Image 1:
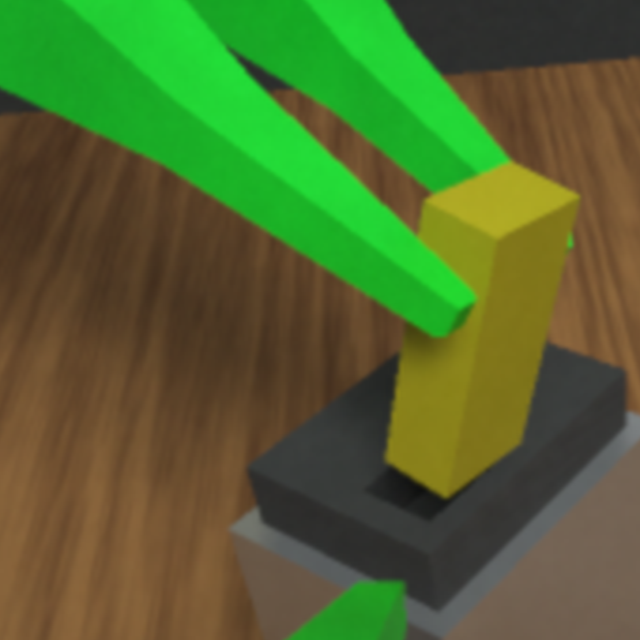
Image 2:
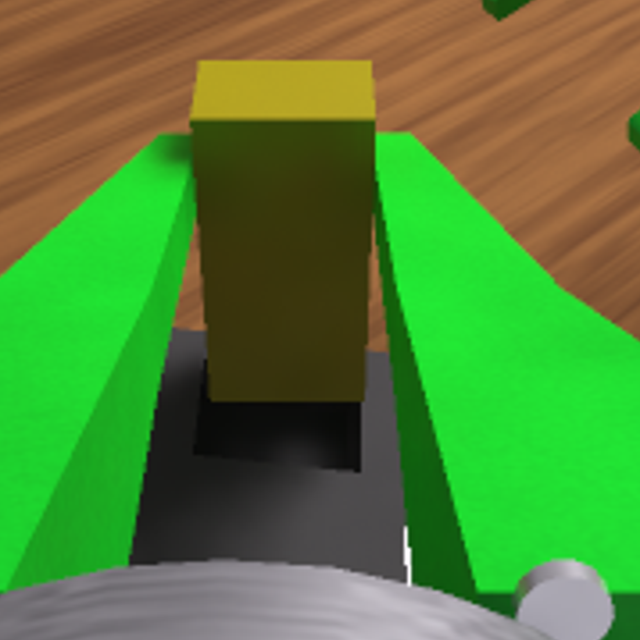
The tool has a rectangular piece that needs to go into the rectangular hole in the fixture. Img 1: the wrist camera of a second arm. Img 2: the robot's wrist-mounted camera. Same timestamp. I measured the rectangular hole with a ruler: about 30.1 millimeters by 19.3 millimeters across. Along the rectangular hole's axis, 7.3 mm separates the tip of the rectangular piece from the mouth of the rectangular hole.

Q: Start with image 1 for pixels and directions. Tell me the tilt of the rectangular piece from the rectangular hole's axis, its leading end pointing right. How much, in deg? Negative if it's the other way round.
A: -14.5

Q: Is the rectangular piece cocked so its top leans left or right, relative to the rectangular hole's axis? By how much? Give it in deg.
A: Right, 14.5°

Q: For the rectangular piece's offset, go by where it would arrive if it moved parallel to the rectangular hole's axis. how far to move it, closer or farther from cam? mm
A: farther, 4.0 mm

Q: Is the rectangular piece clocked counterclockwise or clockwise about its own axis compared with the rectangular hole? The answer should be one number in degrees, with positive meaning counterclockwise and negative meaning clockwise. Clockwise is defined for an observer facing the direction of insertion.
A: +1.1

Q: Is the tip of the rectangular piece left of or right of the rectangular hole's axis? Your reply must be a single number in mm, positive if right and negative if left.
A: +4.0

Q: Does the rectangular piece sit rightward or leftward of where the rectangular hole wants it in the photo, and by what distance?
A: Rightward, 4.0 mm

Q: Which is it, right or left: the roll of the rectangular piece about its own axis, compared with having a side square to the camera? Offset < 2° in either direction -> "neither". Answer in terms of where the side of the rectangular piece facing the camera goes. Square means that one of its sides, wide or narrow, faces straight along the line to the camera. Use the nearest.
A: Left
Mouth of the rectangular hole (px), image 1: [439, 468]
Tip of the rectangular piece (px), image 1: [454, 451]
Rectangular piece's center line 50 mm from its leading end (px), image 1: [494, 249]
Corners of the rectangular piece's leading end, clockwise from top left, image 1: [385, 460], [462, 409], [520, 443], [446, 498]
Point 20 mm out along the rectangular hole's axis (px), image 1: [428, 396]
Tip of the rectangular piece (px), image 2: [288, 366]
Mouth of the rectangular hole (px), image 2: [280, 414]
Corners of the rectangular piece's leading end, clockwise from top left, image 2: [217, 333], [361, 333], [365, 401], [210, 401]
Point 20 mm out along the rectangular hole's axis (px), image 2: [296, 356]
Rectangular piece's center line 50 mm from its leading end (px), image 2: [285, 145]
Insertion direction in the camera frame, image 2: [-0.16, 0.71, 0.69]
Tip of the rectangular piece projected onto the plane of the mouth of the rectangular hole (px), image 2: [282, 387]
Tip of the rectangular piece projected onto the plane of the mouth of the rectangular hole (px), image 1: [458, 477]
